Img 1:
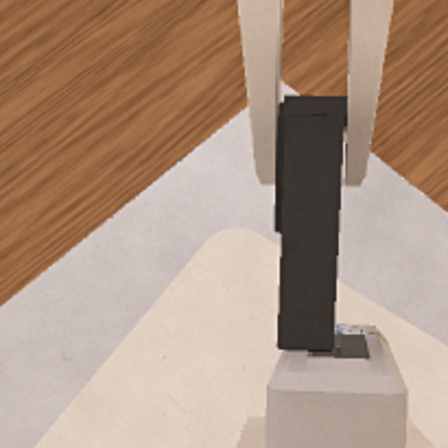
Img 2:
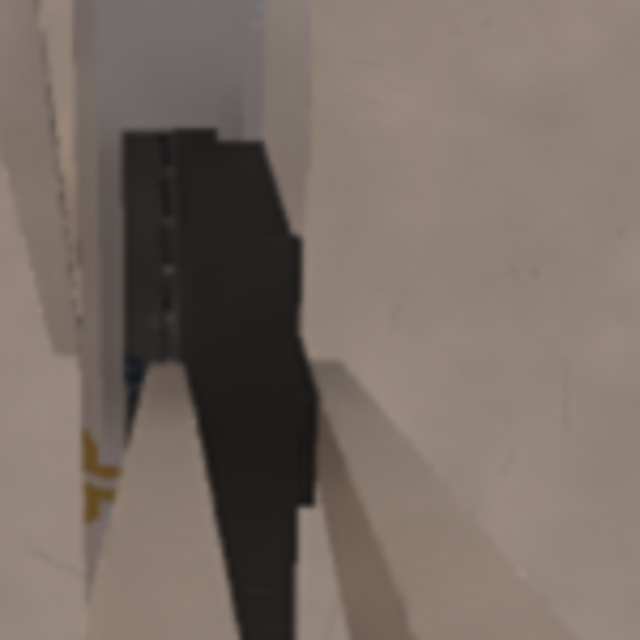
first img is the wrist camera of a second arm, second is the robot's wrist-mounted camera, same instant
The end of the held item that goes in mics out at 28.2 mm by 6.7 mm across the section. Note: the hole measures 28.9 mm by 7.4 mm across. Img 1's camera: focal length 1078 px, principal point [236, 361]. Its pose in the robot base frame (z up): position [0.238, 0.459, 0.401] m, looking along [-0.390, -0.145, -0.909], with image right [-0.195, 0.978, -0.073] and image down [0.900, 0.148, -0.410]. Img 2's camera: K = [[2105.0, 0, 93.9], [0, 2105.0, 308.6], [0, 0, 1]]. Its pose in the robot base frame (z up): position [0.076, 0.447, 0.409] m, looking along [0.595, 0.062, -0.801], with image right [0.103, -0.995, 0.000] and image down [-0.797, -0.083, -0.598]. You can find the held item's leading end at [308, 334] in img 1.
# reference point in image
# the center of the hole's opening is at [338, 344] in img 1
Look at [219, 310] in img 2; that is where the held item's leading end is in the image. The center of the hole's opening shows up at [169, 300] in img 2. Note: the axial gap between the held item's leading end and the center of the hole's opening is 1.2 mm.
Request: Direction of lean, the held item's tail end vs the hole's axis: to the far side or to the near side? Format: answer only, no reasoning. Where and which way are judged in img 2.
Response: Near side
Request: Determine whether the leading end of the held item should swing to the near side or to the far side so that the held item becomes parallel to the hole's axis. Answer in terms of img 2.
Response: Near side
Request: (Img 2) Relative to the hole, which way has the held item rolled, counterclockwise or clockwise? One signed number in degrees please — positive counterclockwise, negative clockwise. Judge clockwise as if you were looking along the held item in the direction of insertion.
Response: 0
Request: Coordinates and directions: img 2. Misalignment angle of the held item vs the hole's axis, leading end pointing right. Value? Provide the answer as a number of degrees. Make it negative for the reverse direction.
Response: 0
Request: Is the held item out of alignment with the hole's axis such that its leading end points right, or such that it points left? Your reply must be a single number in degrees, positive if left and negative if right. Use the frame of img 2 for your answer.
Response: 0
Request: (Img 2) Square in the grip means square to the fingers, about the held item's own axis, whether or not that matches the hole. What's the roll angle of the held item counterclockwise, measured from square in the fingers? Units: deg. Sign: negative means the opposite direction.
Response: 0
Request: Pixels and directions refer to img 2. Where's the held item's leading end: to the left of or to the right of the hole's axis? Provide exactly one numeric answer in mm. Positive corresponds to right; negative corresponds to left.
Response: 3.9
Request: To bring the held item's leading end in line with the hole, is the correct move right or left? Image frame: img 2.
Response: Left
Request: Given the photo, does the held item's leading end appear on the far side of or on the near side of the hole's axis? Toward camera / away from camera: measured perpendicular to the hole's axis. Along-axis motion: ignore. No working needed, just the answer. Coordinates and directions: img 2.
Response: Far side
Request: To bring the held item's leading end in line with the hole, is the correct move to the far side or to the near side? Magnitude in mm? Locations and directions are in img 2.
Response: Near side, 1.0 mm
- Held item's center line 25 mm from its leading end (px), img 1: [317, 139]
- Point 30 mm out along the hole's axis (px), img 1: [347, 109]
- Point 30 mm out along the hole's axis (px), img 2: [192, 464]
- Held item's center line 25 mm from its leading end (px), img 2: [241, 429]
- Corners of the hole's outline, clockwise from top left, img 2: [121, 130], [216, 128], [214, 460], [125, 462]
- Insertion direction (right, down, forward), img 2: [-0.02, -0.37, 0.93]
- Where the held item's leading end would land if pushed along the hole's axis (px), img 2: [218, 304]
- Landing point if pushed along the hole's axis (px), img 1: [308, 343]
